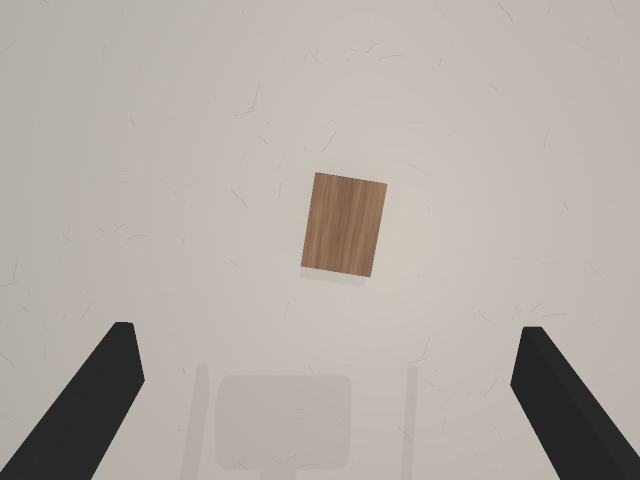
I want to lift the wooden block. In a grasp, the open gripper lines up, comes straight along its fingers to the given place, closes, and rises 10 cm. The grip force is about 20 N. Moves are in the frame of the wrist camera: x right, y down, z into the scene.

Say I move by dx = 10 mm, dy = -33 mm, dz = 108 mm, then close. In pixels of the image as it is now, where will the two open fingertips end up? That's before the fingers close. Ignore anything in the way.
[250, 228] and [437, 229]

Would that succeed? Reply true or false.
true
